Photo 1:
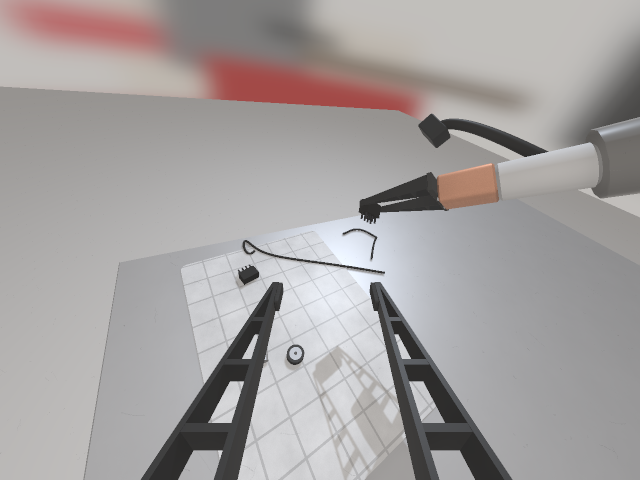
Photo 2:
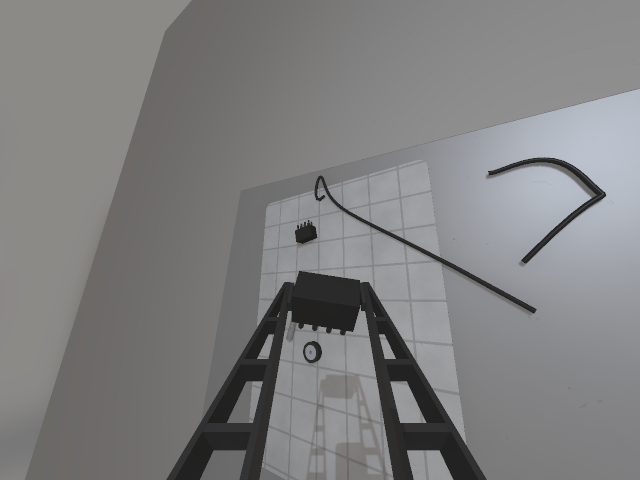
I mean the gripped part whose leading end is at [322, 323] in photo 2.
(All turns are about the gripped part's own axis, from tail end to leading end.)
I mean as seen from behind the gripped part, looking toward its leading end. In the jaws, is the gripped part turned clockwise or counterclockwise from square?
Clockwise
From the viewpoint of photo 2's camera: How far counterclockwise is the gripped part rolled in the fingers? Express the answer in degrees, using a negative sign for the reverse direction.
-7
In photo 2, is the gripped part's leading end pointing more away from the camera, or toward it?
Away
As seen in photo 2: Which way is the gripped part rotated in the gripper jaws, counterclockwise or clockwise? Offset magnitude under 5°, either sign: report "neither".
Clockwise
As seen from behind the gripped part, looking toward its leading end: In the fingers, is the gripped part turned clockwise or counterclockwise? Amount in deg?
7° clockwise
